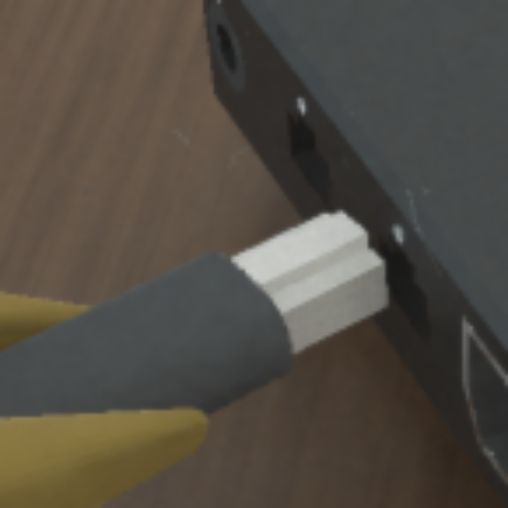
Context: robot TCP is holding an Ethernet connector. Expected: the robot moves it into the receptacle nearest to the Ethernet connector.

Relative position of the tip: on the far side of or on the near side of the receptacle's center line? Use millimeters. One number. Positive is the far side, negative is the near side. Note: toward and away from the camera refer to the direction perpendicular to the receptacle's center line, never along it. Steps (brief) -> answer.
Tip at (358, 258), receptacle at (403, 289)
Gap along the axis ≈ 3.5 mm
Pushed straight in, it lands at (385, 249)
Its miss has a component of 4.4 px to the far side
Scale that way ≈ 2.62 px/mm
Offset = 4.4 / 2.62 = 1.7 mm
Answer: +1.7

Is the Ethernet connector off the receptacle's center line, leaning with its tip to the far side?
Yes

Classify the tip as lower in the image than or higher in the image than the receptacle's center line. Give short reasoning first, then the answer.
Tip at (358, 258), receptacle at (403, 289)
Gap along the axis ≈ 3.5 mm
Pushed straight in, it lands at (385, 249)
Its miss has a component of 44.1 px toward the top of the picture
Scale that way ≈ 8.59 px/mm
Offset = 44.1 / 8.59 = 5.1 mm
Answer: Higher

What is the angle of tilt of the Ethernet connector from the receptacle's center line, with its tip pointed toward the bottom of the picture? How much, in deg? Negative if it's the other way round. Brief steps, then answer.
Tip at (358, 258)
30 mm back along its center line: (138, 367)
If it were straight, that would be at (118, 341)
The difference has a component of 30.8 px toward the bottom of the picture
At about 8.99 px/mm, that's 30.8 / 8.99 = 3.4 mm
Its back end leans asin(3.4 / 30) = 7° that way, so its tip points toward the top of the picture
Answer: -7

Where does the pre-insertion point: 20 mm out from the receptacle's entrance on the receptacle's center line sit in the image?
(246, 345)

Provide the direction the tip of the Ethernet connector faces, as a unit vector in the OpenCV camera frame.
[0.81, -0.45, 0.37]

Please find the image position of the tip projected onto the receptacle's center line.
(376, 298)

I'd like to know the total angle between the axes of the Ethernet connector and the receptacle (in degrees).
11
